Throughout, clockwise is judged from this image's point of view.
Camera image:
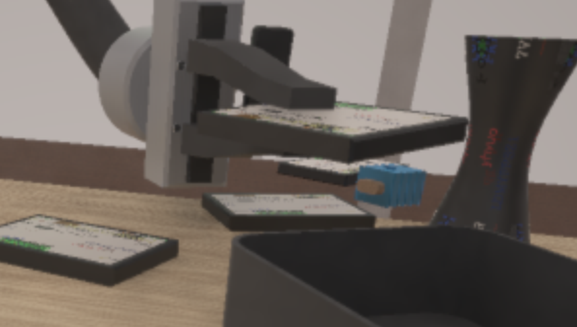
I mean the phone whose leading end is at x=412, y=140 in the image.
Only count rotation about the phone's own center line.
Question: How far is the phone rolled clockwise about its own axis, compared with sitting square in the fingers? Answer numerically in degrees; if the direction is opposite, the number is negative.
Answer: -4.4
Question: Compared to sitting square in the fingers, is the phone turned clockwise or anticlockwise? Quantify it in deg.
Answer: 4.4° anticlockwise
